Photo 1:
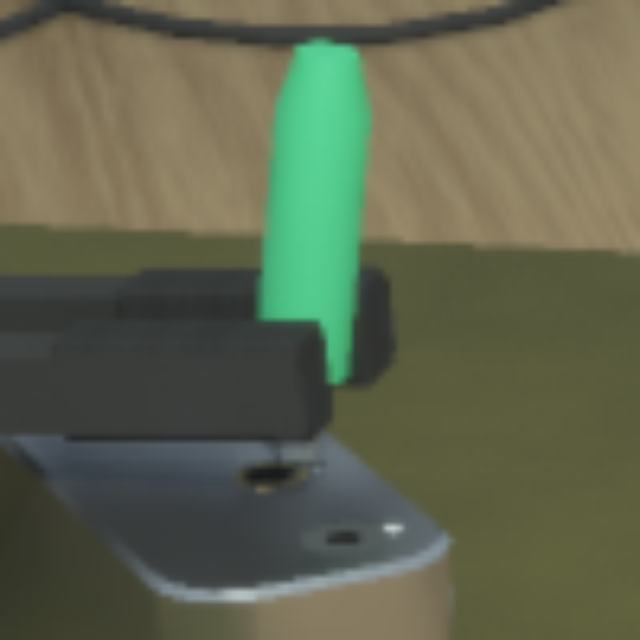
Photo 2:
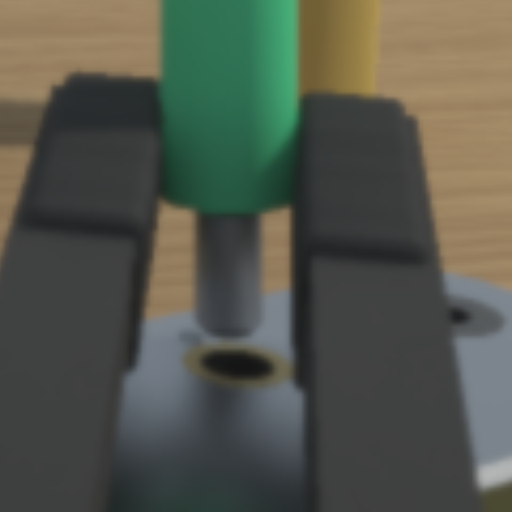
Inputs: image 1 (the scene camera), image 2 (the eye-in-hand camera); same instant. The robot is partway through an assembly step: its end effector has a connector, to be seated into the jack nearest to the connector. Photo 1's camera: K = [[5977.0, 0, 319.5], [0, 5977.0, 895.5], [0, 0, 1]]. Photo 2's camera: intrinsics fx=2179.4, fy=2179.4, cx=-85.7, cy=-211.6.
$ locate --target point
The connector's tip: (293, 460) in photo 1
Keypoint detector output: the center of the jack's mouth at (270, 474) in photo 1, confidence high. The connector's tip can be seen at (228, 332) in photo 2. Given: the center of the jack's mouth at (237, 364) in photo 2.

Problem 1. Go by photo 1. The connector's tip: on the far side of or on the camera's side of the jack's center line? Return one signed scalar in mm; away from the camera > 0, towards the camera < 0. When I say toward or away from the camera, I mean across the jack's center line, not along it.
-0.1
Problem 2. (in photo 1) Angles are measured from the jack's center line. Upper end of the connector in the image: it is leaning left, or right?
right
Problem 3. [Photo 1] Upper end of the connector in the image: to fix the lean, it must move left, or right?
left
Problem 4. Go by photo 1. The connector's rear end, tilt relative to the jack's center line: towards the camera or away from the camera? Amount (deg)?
0.8° away
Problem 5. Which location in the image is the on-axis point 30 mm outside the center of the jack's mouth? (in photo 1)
(255, 228)
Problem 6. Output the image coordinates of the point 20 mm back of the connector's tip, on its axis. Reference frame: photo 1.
(307, 296)
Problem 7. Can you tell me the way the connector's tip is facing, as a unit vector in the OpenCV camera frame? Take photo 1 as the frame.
[-0.08, 0.92, 0.39]
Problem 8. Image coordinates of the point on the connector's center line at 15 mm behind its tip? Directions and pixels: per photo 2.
(228, 151)
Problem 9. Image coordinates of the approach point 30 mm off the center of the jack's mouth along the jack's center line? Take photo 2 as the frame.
(261, 7)
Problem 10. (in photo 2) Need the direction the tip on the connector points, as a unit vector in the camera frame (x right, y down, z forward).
[0.00, 1.00, 0.02]
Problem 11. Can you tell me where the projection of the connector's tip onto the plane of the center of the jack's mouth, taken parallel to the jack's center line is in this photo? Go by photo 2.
(226, 351)
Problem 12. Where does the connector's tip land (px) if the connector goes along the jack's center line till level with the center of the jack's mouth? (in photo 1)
(294, 473)
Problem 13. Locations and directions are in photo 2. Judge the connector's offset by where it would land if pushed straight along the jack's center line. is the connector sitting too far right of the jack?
no
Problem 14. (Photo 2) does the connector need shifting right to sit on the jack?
yes
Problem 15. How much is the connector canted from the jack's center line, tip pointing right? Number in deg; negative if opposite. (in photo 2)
+3.8
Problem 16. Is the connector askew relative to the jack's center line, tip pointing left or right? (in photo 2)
right
